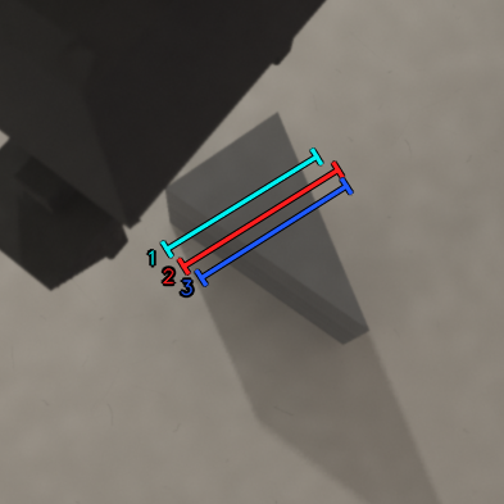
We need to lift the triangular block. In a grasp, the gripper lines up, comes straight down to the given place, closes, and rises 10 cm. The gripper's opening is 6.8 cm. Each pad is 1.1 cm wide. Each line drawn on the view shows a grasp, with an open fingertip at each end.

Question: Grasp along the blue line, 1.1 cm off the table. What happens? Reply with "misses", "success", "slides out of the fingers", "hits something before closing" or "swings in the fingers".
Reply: success
